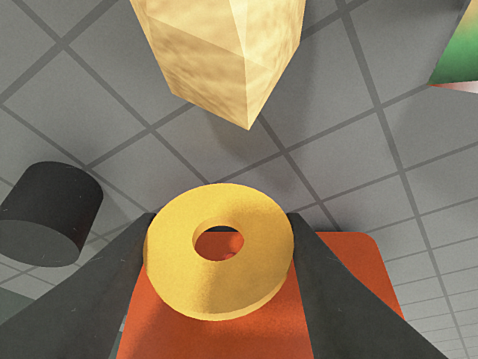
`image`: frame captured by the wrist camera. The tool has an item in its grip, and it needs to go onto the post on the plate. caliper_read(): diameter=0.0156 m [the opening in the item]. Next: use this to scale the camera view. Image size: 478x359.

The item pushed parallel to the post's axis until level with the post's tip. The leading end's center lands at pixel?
[221, 261]
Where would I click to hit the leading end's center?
[219, 246]
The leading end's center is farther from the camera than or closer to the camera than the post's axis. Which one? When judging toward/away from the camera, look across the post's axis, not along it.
closer
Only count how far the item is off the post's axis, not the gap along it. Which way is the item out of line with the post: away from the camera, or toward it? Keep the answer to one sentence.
It is out of line toward the camera.
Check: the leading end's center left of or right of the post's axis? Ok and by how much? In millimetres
left, 3 mm
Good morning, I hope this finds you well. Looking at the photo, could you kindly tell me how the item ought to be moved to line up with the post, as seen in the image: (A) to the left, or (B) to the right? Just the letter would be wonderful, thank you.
B
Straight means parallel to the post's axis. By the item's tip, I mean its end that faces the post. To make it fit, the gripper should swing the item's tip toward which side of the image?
Left
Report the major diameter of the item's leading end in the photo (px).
146 px
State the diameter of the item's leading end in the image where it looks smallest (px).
126 px
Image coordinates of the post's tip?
[231, 258]
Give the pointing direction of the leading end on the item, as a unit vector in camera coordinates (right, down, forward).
[0.04, 0.70, 0.71]
